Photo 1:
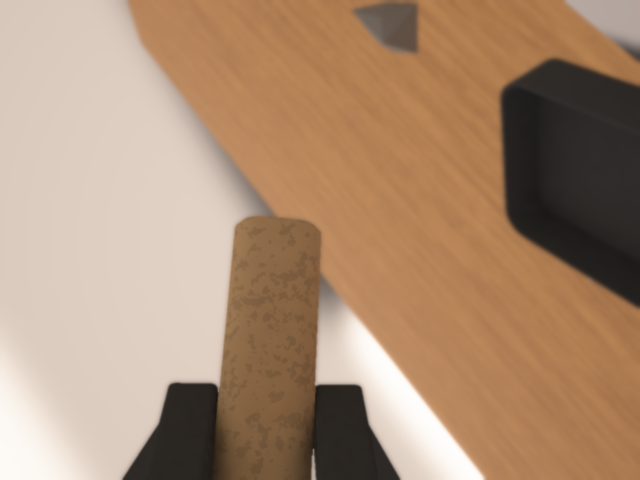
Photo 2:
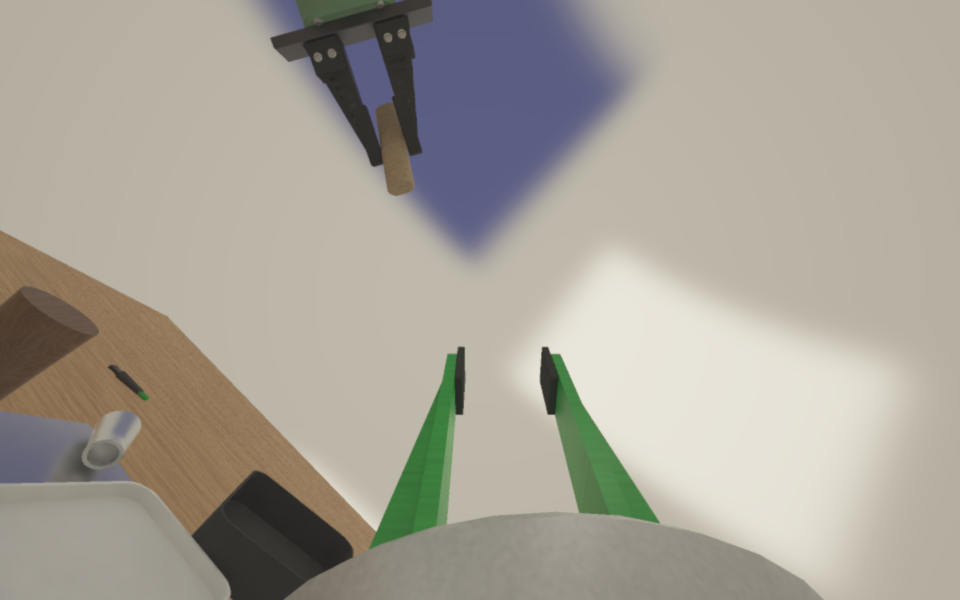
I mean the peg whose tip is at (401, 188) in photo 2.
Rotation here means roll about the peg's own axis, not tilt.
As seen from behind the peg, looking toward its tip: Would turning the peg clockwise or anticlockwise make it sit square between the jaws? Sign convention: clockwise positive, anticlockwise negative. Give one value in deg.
-4
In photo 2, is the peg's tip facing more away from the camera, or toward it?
toward
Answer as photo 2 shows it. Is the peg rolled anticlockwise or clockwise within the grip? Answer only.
anticlockwise
